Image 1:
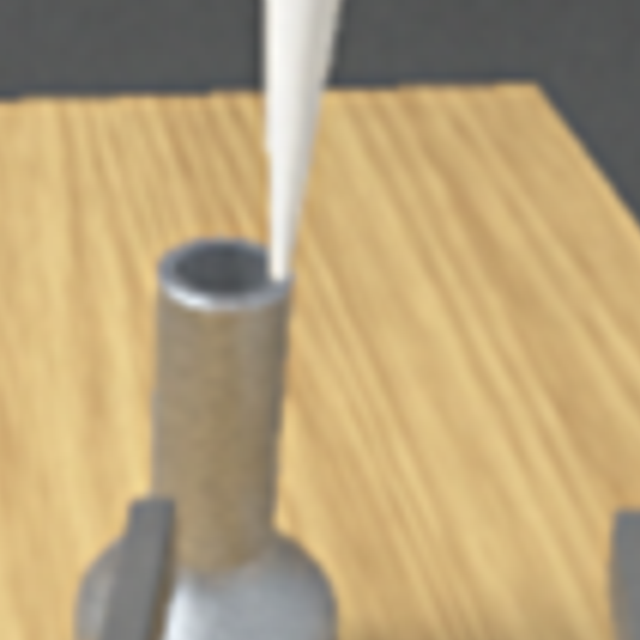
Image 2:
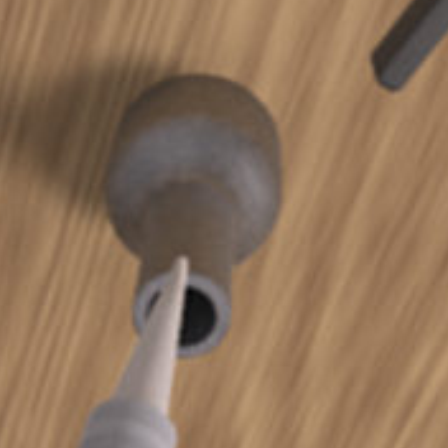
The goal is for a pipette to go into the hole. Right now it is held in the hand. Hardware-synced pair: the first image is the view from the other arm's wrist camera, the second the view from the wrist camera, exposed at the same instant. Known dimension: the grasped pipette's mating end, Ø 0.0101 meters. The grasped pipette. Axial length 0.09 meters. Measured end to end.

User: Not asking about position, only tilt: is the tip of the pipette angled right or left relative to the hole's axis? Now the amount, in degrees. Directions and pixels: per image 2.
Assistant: 7° right
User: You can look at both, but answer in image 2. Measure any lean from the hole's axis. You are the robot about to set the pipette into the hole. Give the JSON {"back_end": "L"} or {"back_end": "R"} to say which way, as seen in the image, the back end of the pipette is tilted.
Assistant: {"back_end": "L"}
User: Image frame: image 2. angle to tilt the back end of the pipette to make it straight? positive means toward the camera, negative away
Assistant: +13°
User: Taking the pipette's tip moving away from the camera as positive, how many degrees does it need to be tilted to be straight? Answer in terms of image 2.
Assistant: 13°
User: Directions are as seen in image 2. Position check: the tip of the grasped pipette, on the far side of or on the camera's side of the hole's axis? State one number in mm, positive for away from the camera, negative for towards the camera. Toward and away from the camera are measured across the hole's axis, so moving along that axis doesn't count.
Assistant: -15
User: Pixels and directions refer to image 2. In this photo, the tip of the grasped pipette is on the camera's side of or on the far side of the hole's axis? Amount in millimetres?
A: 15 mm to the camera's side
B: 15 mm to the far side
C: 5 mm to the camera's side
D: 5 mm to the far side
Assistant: A
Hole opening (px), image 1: [225, 269]
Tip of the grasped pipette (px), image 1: [280, 277]
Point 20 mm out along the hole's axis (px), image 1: [233, 133]
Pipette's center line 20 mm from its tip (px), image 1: [293, 118]
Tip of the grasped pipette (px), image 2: [182, 261]
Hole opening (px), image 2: [181, 316]
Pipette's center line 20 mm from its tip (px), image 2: [160, 333]
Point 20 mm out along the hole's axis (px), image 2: [176, 369]
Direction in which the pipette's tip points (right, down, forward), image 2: [0.25, -0.66, 0.71]
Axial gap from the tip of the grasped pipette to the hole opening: 7 mm
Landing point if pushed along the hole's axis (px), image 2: [183, 244]
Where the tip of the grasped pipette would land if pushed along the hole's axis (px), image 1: [277, 325]
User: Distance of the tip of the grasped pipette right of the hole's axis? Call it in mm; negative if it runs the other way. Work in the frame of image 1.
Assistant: +7
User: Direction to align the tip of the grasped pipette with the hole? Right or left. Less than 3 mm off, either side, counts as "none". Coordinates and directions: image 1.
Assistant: Left
